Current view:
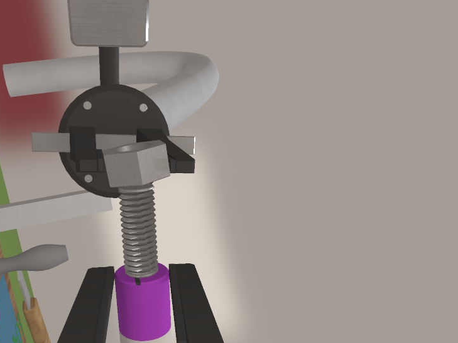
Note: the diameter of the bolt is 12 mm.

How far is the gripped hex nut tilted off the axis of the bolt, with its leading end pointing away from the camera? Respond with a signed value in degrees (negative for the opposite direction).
1.3
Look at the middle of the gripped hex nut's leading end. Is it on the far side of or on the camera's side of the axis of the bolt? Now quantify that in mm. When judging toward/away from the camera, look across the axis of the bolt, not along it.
0.8 mm to the far side
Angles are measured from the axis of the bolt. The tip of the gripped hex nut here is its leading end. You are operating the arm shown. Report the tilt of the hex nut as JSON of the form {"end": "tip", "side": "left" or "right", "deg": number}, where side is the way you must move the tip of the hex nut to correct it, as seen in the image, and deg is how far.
{"end": "tip", "side": "left", "deg": 6.5}
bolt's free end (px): [136, 185]
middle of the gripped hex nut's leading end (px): [138, 178]
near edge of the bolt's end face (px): [136, 189]
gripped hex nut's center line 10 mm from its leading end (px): [133, 147]
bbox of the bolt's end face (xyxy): [118, 182, 153, 189]
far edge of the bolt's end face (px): [135, 182]
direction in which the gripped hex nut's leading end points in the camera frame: [0.16, 0.93, 0.33]
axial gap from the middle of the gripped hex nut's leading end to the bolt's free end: 2.2 mm
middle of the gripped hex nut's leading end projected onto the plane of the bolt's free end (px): [139, 185]
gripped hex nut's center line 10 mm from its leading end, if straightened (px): [136, 147]
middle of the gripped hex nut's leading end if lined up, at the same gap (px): [135, 179]
